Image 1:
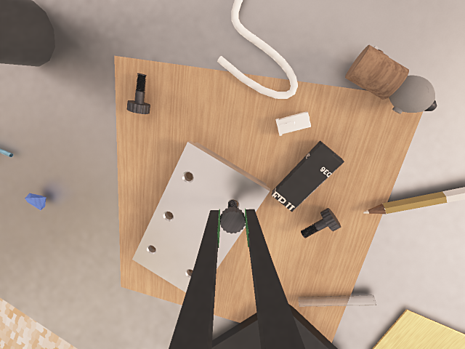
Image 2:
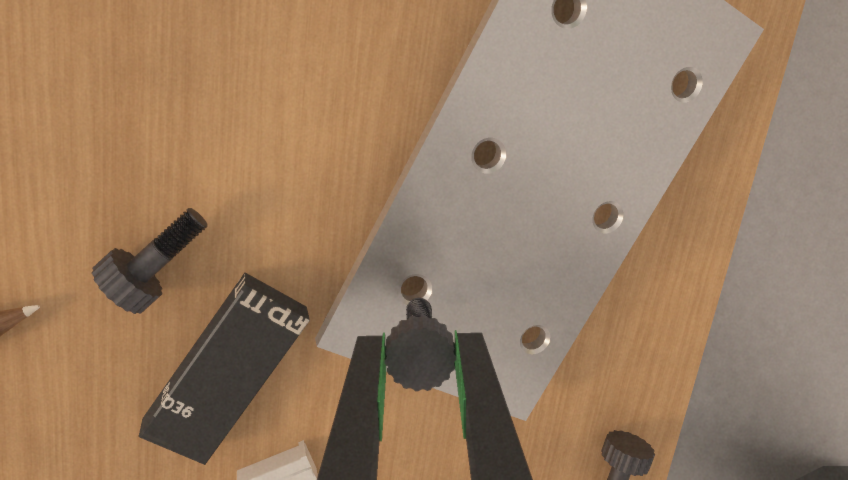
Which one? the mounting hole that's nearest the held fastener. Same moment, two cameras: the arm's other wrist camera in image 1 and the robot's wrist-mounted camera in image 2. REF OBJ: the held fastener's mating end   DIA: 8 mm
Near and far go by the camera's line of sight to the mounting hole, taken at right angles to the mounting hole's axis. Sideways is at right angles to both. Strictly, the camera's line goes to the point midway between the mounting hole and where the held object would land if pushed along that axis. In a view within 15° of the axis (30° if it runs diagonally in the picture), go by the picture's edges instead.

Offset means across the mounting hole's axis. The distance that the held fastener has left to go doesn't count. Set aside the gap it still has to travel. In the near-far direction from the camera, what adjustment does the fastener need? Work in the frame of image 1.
Move it farther from the camera.
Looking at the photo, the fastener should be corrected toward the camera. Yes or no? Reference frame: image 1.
No
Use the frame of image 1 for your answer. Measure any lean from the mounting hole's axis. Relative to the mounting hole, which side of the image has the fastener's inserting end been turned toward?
Left
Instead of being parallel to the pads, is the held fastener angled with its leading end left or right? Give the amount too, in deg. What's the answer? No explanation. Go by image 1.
0°
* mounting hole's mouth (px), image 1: (233, 204)
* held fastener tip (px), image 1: (232, 203)
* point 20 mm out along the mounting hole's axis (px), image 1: (228, 215)
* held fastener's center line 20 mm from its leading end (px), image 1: (232, 214)
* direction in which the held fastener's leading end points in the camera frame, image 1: [-0.01, -0.33, 0.94]
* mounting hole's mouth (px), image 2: (415, 290)
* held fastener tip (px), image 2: (419, 308)
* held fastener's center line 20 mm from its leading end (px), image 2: (419, 339)
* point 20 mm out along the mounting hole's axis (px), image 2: (431, 318)
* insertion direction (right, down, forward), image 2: [-0.24, -0.33, 0.91]
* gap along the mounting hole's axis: 5.9 mm
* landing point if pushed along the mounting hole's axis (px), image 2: (414, 300)
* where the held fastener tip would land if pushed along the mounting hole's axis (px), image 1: (233, 201)
